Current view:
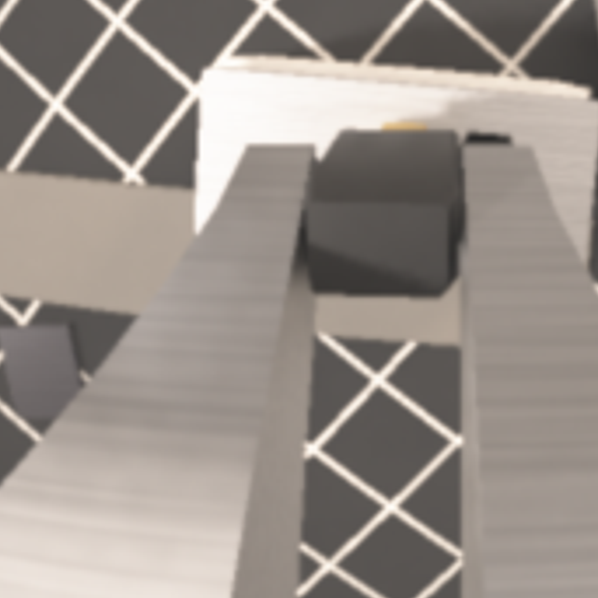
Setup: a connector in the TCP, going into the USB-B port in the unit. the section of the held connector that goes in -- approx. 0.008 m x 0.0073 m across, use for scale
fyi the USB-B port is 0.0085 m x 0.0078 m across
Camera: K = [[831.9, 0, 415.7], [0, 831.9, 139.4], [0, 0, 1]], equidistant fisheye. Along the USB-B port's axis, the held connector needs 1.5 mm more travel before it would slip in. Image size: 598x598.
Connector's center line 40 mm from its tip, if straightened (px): (396, 202)
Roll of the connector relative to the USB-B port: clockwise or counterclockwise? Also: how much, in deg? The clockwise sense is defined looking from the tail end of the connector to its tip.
Counterclockwise, 5°
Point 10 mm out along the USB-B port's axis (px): (493, 171)
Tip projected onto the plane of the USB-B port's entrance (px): (404, 147)
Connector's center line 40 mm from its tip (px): (378, 246)
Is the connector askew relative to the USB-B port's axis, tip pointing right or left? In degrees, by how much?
Right, 2°
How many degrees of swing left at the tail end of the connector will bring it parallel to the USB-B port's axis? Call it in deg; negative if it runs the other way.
-2
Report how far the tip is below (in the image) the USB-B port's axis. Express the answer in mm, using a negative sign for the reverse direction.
-1.8
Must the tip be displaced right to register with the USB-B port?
Yes
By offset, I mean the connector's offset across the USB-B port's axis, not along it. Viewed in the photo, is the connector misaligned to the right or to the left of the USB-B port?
Left
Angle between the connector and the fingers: 32°
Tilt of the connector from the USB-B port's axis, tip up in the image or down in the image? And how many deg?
Up, 6°
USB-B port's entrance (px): (486, 161)
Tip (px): (404, 149)
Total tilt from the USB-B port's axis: 6°
